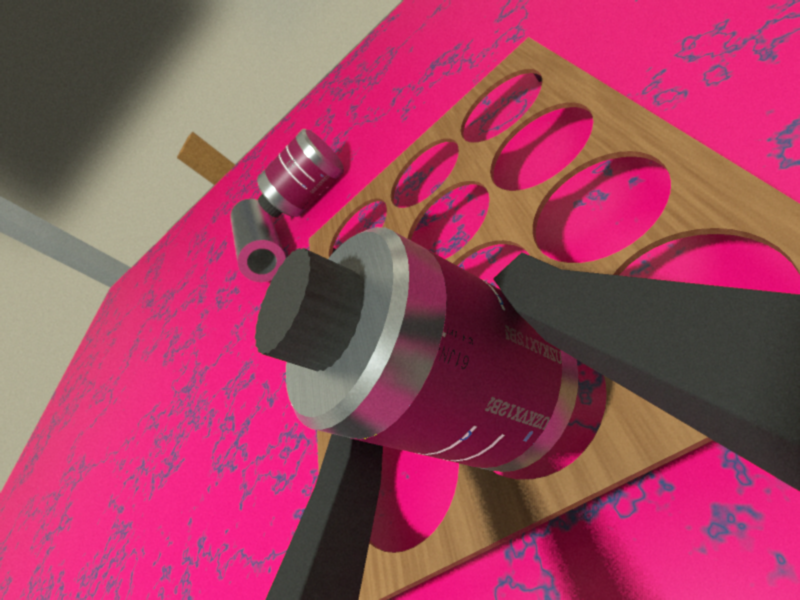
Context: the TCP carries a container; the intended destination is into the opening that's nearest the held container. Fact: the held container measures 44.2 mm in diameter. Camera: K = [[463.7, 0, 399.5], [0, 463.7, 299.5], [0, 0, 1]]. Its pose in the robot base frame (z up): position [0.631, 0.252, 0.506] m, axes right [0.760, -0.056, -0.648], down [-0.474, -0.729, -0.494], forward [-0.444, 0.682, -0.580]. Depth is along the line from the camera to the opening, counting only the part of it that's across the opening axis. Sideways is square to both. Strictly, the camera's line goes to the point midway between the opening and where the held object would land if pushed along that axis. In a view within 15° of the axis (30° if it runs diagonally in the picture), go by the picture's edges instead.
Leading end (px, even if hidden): [509, 387]
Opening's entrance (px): [526, 398]
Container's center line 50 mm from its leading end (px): [358, 329]
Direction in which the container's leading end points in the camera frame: [0.77, 0.35, 0.53]
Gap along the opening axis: 12 mm
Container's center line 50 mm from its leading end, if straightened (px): [387, 295]
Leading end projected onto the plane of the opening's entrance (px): [529, 403]
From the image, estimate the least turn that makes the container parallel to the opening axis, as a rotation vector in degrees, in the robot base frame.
[-4, 11, 0]
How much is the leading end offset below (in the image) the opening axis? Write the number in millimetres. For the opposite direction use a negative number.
0
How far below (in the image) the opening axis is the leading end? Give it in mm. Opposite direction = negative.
0
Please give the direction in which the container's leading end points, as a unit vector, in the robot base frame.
[0.19, 0.06, -0.98]
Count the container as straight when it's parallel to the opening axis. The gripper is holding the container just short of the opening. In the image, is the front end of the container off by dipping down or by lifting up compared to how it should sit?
up
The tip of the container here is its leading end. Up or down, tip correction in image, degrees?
Down 11°
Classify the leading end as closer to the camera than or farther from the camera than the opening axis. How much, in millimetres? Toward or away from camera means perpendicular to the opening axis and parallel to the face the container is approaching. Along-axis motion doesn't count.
Closer, 2 mm
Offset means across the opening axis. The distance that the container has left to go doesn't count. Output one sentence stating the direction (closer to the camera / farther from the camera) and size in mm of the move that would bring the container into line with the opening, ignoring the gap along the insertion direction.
Move it 2 mm farther from the camera.
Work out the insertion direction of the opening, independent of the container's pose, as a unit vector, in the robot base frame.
[0.00, 0.00, -1.00]
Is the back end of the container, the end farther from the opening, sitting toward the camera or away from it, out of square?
Away from it
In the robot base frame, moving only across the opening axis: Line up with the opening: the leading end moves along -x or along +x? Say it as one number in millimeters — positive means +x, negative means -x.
-1
